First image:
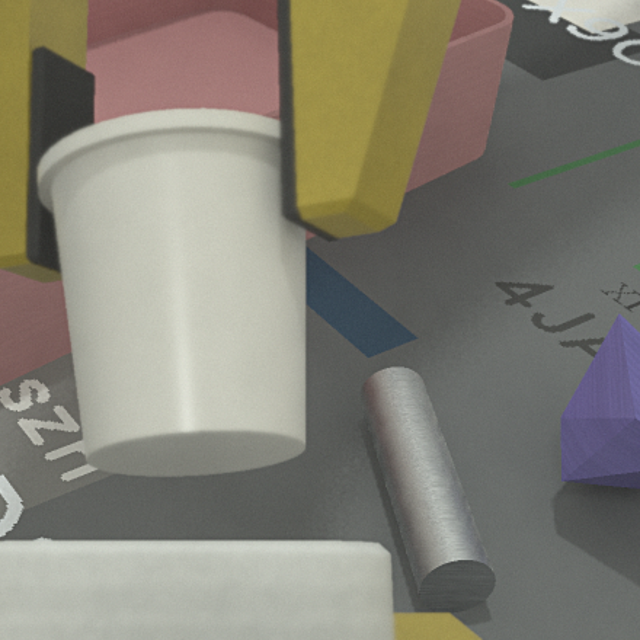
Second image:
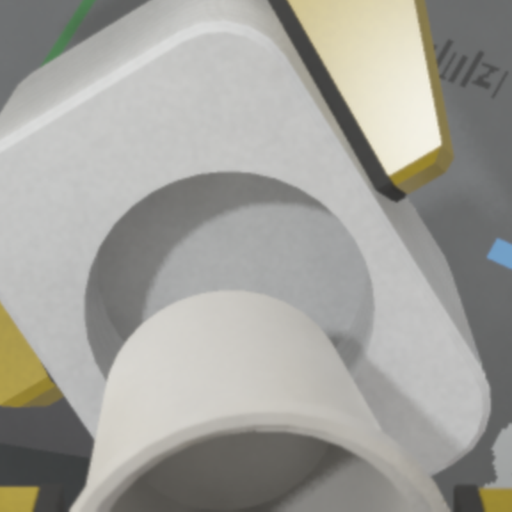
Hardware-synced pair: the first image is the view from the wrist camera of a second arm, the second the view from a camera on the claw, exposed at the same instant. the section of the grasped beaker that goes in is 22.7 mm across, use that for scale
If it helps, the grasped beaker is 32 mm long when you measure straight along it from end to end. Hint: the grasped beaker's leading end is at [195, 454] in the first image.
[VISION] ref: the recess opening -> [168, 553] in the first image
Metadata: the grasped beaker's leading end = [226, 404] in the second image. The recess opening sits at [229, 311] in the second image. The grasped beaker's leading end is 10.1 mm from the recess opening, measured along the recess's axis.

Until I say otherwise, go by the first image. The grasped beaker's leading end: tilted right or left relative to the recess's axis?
right
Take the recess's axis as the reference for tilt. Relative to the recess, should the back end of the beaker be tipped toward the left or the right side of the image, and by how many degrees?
Toward the right side, 3 degrees
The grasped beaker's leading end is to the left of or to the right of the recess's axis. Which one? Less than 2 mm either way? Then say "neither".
right
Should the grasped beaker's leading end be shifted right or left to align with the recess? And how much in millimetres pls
left, 2.8 mm
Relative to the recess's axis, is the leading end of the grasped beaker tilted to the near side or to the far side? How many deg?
near side, 5 degrees
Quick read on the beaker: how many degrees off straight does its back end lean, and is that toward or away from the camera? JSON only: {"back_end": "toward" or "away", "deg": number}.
{"back_end": "away", "deg": 5}
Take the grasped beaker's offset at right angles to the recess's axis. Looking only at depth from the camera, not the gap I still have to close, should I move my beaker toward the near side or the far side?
Toward the near side.
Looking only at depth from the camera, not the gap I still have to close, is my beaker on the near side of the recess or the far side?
It's on the far side.
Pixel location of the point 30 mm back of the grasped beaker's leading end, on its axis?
[179, 188]
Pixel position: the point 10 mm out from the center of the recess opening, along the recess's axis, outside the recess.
[168, 451]
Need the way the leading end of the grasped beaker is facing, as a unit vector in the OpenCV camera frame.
[0.06, 0.93, -0.35]
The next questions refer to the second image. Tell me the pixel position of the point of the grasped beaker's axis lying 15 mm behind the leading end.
[240, 487]
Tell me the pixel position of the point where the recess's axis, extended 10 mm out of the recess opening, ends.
[227, 350]
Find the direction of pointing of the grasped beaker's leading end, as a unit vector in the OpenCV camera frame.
[-0.10, -0.24, 0.97]
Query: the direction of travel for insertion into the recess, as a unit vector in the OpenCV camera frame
[0.00, -0.19, 0.98]
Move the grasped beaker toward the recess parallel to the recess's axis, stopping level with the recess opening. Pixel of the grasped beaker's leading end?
[228, 361]
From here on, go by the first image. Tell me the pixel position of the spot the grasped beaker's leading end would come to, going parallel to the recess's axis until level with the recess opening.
[196, 554]
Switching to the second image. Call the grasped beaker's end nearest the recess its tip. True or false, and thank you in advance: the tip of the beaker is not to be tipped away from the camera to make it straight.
False
